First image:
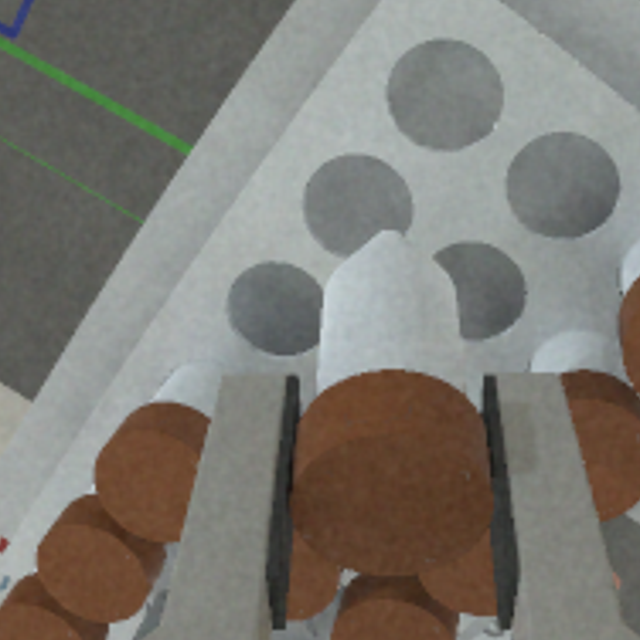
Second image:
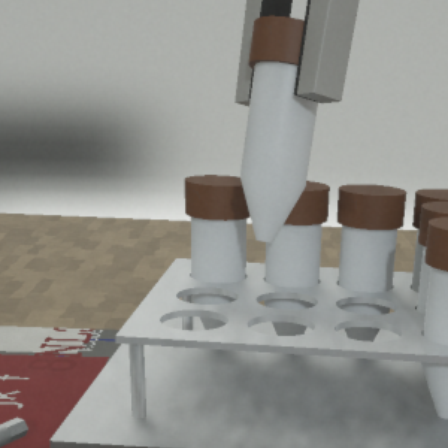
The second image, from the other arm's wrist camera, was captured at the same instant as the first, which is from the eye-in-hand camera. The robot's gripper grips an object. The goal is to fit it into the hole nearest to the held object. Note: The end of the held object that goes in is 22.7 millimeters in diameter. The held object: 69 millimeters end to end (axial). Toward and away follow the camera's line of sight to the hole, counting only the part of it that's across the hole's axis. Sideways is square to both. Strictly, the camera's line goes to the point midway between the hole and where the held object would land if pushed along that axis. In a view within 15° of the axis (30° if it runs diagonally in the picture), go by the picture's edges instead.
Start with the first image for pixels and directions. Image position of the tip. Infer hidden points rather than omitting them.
(389, 242)
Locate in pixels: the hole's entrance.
(357, 208)
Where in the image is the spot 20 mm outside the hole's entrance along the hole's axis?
(340, 235)
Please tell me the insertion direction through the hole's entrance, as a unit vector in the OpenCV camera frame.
[0.16, -0.45, 0.88]
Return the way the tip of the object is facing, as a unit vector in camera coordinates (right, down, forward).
[0.02, -0.64, 0.76]
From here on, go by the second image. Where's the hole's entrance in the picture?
(281, 325)
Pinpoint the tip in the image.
(264, 241)
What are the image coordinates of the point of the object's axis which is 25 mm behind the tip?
(274, 167)
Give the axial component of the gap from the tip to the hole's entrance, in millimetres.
27.4
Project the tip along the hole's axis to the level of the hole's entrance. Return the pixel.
(262, 317)
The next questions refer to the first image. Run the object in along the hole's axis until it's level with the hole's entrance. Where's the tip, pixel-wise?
(407, 203)
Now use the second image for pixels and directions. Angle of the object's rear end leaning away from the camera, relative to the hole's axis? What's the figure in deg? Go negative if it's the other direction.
14
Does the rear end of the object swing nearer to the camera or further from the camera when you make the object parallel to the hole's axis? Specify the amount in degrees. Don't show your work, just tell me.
14° nearer
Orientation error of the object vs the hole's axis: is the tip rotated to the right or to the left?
Left
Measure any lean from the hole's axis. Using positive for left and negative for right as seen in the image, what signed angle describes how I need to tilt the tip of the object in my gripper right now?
-7°
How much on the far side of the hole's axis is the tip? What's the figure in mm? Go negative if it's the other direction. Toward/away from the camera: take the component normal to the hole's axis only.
8.2
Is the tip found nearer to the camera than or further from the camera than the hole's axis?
Further
